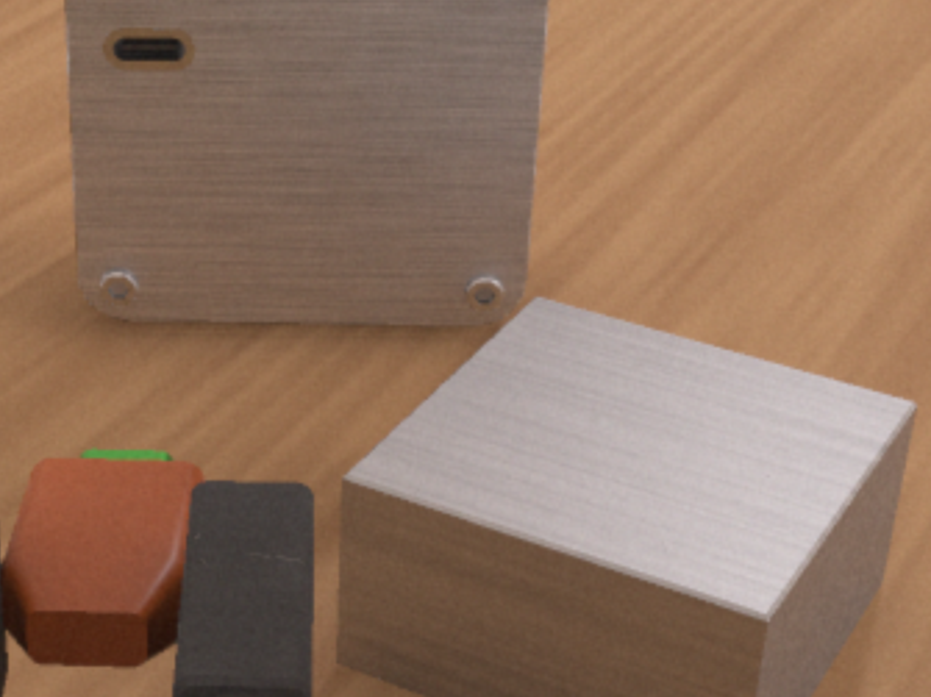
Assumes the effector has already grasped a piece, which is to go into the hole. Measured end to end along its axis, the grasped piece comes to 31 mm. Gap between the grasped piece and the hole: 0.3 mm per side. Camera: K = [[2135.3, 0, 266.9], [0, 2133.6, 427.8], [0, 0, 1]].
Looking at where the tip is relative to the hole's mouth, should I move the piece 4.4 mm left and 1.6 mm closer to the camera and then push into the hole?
No. Swing the piece's rear end 2° right and 7° farther from the camera, pivoting on its tip. Then make that move, and guide it straight in.
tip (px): (127, 461)
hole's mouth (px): (149, 49)
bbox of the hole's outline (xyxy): [113, 37, 185, 61]
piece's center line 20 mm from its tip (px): (102, 570)
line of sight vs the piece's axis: 26°
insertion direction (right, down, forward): [0.02, -0.53, 0.85]

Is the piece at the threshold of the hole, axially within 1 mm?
no
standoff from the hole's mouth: 88.7 mm
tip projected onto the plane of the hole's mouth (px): (182, 67)
